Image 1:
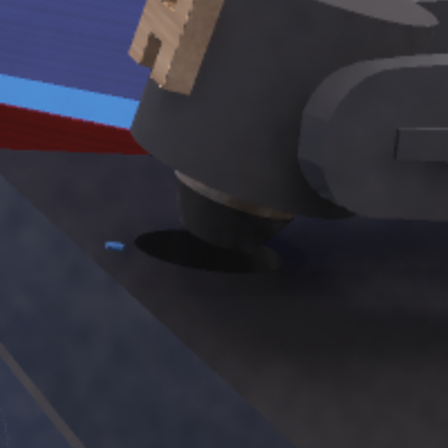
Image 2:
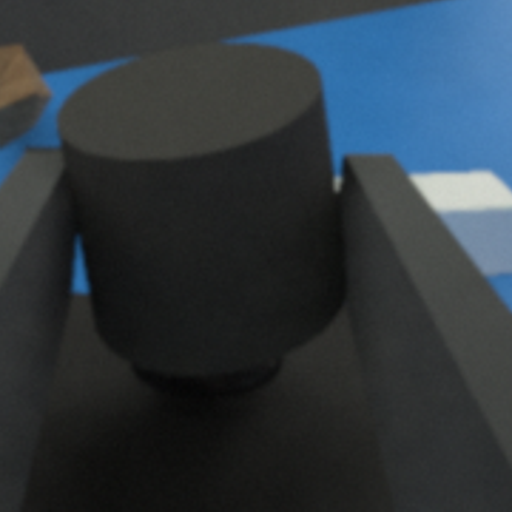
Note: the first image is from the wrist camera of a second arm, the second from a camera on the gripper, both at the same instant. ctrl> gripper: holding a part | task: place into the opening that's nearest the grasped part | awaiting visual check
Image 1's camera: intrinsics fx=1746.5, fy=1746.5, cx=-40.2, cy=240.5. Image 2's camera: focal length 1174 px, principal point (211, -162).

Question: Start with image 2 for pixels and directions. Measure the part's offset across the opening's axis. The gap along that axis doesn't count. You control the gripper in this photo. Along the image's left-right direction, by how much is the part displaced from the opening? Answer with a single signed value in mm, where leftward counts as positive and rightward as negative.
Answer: -2.8 mm
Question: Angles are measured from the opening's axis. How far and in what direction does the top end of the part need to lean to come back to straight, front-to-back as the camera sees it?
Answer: 9.0° away from the camera
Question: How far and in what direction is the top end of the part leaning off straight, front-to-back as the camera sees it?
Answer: 9.0° toward the camera
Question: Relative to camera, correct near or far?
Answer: Far
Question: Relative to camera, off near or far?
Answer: Near
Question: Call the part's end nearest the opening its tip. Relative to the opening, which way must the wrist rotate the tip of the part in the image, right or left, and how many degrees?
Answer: Left, 8.6 degrees
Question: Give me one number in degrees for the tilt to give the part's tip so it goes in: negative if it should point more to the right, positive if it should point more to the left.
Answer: +8.6°
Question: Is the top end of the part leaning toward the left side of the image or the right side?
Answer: Left side
